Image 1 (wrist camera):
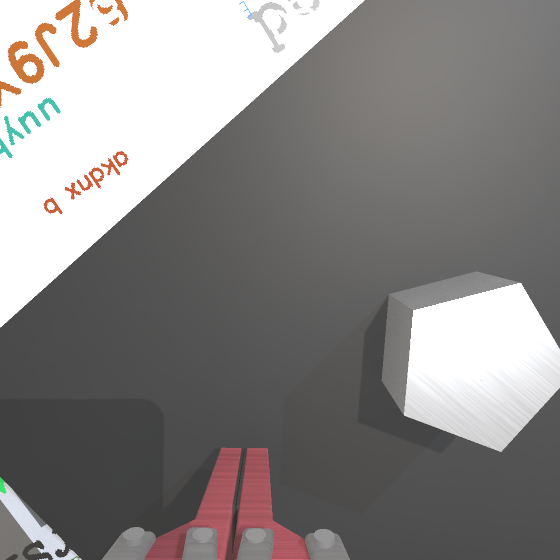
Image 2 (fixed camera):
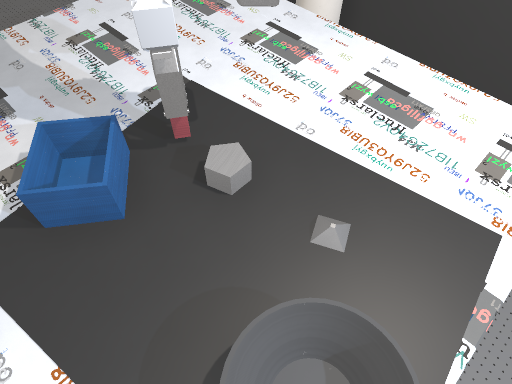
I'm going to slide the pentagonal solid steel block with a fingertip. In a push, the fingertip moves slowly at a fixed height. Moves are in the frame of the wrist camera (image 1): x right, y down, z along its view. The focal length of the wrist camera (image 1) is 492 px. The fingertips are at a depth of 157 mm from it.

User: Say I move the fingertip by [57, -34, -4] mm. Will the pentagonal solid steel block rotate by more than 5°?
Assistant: No.

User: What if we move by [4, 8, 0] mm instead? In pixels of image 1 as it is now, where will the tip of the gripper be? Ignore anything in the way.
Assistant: [258, 500]
